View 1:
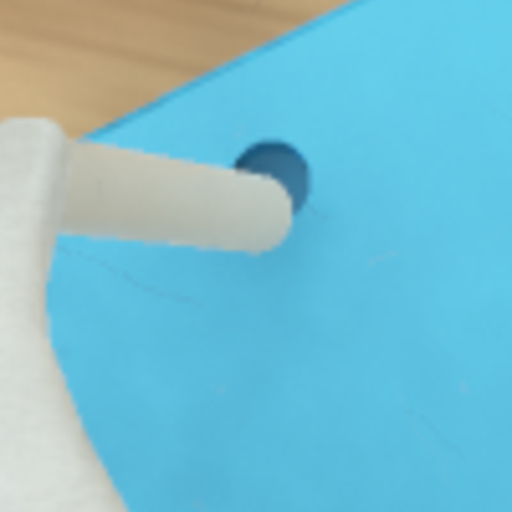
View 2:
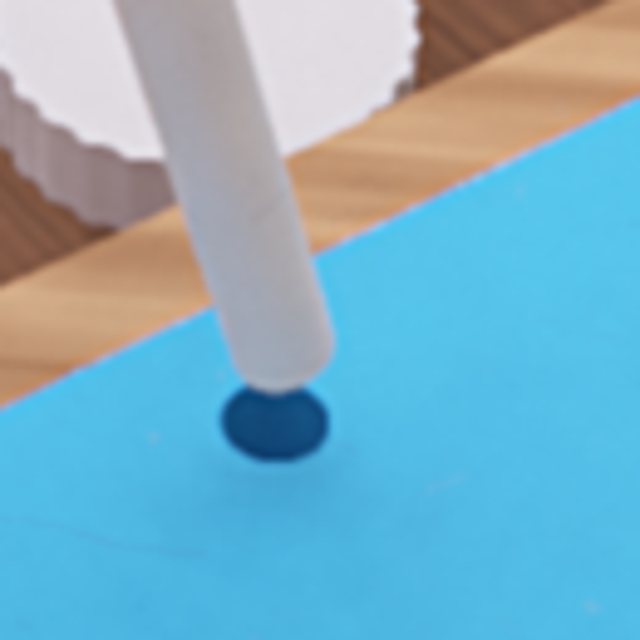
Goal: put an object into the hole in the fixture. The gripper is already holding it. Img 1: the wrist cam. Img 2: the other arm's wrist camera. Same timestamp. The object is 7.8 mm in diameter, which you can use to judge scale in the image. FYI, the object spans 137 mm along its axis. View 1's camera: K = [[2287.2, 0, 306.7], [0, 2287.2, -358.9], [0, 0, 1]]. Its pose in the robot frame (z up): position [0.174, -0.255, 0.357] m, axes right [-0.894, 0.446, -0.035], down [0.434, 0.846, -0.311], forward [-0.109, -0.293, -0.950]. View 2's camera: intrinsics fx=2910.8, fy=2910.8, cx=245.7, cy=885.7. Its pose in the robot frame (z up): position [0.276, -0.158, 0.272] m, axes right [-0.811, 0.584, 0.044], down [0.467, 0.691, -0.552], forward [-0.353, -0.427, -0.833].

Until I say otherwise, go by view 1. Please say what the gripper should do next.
Swing the object's rear end 15 degrees right, pivoting on its tip. Move the object 1 mm right and 4 mm up in the image. Then guide it straight in.
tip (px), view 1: (256, 213)
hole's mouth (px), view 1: (270, 181)
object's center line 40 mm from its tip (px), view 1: (112, 192)
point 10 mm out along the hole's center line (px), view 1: (265, 173)
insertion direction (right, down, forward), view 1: [0.03, 0.31, 0.95]
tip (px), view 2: (283, 349)
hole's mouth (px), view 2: (275, 421)
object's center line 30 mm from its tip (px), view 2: (191, 57)
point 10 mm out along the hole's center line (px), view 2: (282, 331)
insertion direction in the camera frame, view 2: [-0.04, 0.55, 0.83]
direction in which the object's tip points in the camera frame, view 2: [0.21, 0.48, 0.85]
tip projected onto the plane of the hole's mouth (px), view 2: (274, 463)
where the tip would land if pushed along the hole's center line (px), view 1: (263, 222)
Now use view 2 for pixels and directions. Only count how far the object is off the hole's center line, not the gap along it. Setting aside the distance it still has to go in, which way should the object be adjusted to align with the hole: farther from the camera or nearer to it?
Farther
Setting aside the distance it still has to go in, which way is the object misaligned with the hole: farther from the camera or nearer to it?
Nearer
